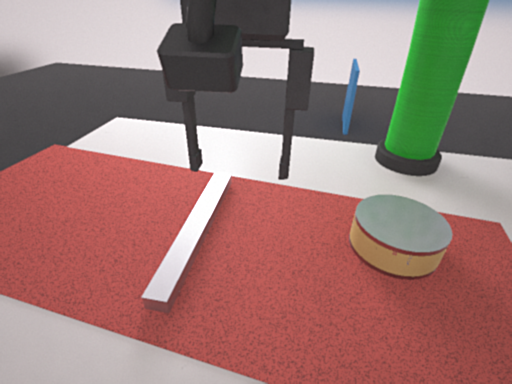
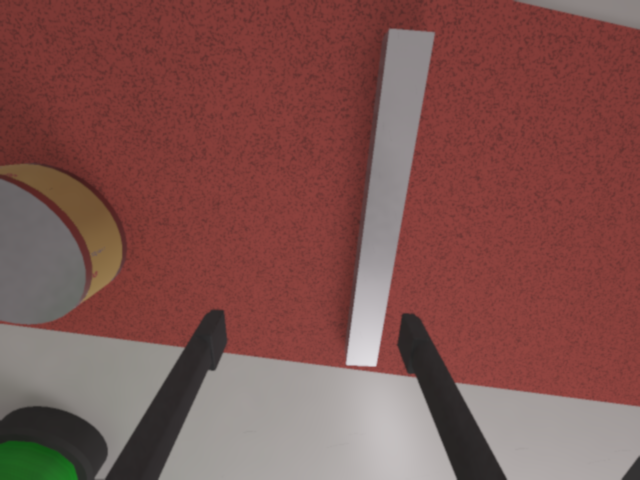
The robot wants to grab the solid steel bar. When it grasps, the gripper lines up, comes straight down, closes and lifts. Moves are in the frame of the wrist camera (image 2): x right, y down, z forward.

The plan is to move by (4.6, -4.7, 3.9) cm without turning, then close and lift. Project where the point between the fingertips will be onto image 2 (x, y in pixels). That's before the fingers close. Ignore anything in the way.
(390, 230)

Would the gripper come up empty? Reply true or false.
false

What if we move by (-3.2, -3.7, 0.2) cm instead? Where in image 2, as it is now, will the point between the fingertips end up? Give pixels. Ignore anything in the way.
(246, 249)

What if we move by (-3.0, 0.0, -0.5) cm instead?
(247, 330)
